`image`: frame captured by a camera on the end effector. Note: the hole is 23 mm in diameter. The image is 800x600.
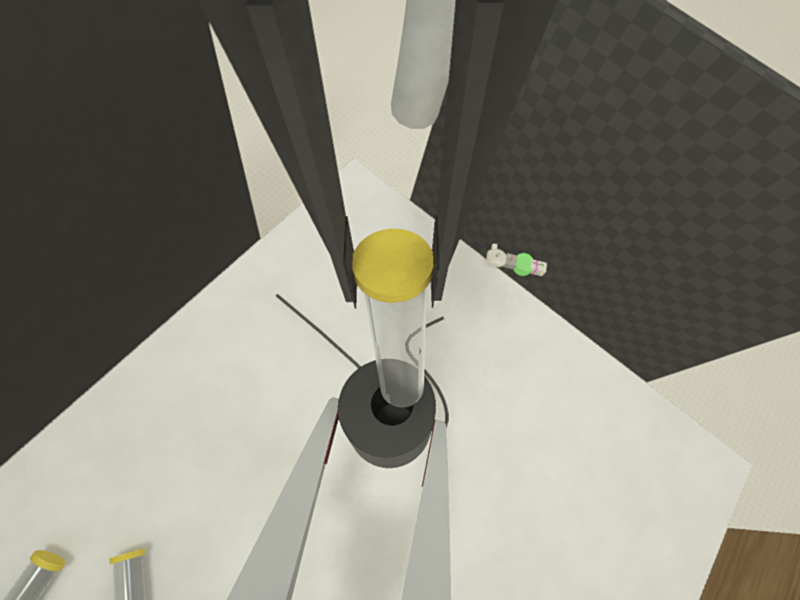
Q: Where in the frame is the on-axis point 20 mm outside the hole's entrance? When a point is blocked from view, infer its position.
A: (391, 394)
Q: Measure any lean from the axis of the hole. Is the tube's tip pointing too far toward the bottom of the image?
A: Yes
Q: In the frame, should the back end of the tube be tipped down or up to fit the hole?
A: down
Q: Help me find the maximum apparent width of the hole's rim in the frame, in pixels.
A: 43 px
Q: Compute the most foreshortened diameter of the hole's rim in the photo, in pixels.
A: 43 px
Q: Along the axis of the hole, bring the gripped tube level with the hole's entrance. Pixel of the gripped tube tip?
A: (402, 391)
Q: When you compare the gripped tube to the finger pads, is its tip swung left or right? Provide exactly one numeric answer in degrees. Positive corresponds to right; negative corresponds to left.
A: 1
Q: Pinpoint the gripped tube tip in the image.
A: (402, 387)
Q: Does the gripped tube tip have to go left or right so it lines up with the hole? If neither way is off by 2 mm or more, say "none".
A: left
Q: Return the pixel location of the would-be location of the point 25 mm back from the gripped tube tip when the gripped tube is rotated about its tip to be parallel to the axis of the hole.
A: (401, 373)
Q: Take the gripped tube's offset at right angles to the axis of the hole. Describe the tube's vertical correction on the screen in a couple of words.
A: Move it down
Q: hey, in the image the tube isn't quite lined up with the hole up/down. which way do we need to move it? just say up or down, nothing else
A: down
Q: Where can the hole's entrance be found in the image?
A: (392, 403)
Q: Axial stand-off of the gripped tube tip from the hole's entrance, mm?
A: Hard to tell from nearly end-on: probably 0 to 13 mm. A look from the side would help.
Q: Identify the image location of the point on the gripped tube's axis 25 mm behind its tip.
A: (400, 367)
